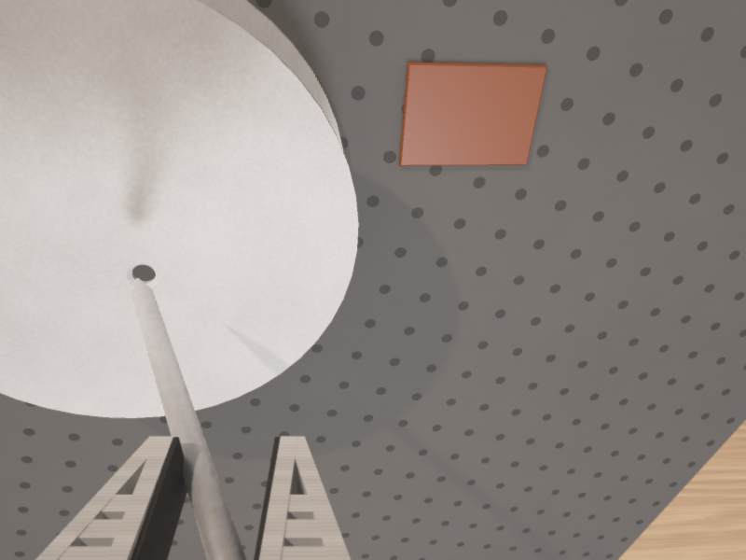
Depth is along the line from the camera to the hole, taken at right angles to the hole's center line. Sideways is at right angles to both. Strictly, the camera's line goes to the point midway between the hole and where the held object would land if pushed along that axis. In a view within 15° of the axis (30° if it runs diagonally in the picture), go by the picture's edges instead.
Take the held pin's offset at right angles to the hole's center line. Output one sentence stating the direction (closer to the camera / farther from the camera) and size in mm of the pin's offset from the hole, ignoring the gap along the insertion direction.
The pin is 7.3 mm closer to the camera.

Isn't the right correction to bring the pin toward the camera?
No

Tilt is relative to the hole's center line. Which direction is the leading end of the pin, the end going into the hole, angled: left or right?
left

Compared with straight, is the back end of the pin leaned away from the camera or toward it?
Toward the camera
